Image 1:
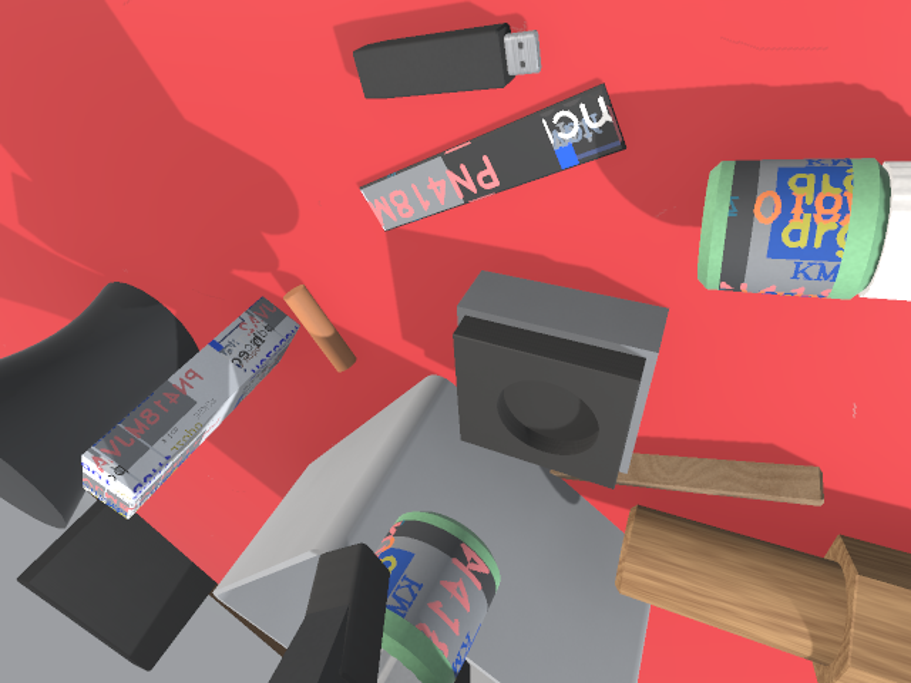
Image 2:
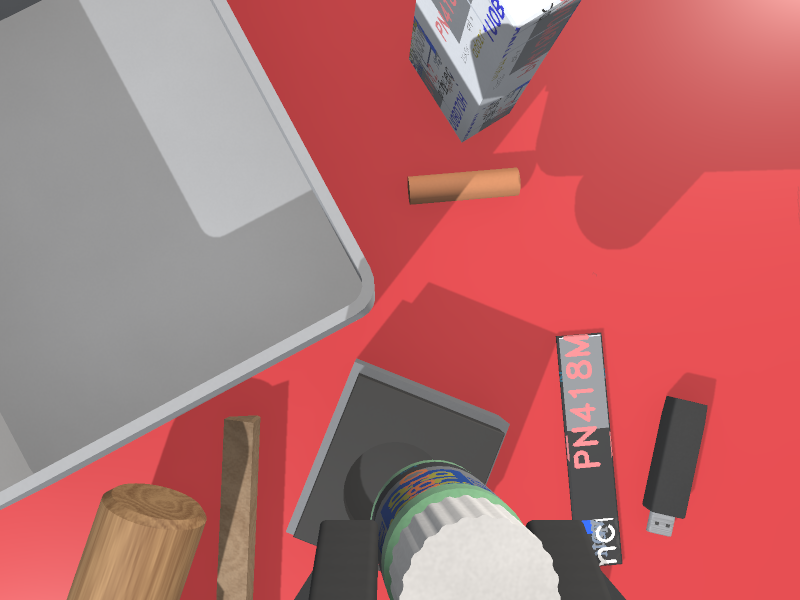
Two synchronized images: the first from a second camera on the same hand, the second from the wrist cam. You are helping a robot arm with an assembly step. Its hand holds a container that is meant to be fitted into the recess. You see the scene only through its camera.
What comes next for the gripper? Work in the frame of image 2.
Tilt the container's tail end 6° left, pivoting on its leading end. Shift the container 6.3 mm left and 6.6 mm down in the image. Then slide it straight in.
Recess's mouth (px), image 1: (546, 419)
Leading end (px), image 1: (449, 547)
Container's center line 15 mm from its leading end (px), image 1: (415, 606)
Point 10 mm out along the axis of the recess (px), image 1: (535, 446)
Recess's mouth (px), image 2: (395, 493)
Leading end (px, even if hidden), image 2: (430, 520)
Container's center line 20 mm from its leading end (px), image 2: (450, 551)
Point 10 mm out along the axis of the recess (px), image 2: (396, 503)
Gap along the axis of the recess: 45.9 mm
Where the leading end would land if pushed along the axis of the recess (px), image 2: (416, 470)
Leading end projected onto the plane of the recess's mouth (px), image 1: (517, 403)
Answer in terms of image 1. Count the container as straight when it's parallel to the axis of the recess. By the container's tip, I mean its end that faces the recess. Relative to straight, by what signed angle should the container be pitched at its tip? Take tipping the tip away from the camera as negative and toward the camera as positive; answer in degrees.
+4°
